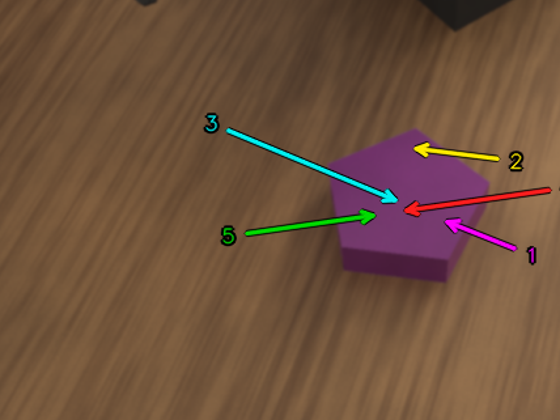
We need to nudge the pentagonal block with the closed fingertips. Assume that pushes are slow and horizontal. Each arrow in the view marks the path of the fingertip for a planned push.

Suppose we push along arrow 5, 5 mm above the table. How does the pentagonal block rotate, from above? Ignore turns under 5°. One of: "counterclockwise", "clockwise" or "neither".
neither
